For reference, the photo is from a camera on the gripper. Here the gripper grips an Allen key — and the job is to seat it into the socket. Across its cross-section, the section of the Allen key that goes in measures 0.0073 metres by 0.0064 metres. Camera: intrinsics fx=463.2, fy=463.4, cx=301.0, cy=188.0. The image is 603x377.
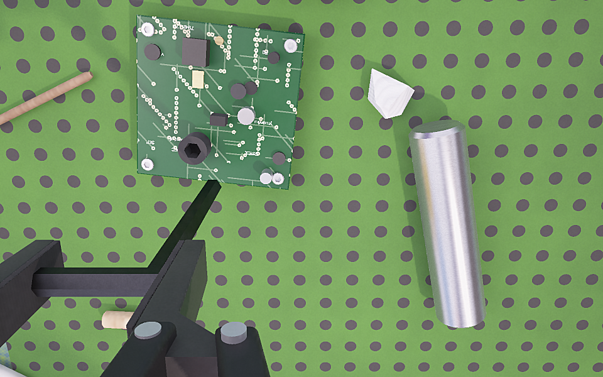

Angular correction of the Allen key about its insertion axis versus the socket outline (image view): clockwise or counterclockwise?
clockwise

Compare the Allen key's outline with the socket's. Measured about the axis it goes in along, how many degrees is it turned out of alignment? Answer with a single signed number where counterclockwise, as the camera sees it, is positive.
+6 degrees

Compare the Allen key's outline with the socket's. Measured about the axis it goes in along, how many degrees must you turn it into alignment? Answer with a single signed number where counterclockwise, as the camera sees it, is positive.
-6 degrees

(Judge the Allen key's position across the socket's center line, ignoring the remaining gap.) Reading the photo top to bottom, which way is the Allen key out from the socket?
Toward the bottom

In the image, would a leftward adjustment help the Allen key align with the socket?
Yes

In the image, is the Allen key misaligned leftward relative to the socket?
No

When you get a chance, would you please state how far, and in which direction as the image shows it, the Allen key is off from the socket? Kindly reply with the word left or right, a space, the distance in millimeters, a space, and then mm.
right 11.4 mm
